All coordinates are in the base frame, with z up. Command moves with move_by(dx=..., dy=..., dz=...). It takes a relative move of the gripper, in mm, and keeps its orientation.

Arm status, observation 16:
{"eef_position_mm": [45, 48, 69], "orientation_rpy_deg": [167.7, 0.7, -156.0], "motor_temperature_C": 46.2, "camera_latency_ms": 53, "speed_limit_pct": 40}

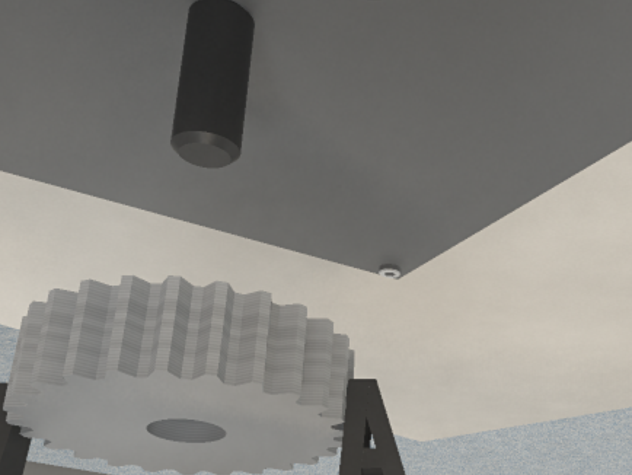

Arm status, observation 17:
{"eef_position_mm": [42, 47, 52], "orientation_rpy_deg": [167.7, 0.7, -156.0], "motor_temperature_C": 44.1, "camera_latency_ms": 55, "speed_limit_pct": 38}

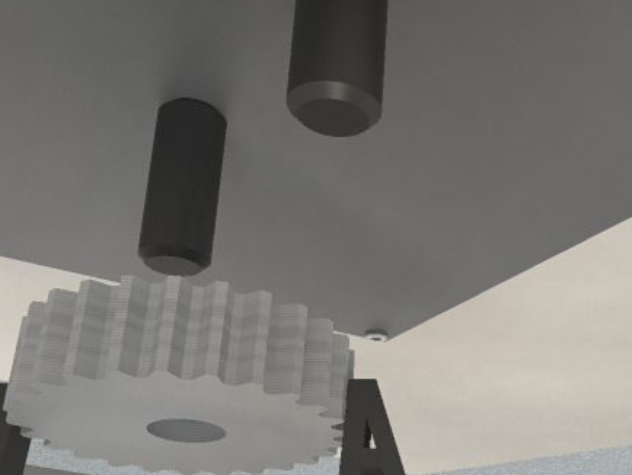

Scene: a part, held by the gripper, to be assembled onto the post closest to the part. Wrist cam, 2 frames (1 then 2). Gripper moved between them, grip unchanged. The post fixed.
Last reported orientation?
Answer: [167.7, 0.7, -156.0]

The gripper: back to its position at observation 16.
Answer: move_by(dx=3, dy=1, dz=17)

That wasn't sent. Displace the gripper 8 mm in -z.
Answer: move_by(dx=0, dy=0, dz=-8)
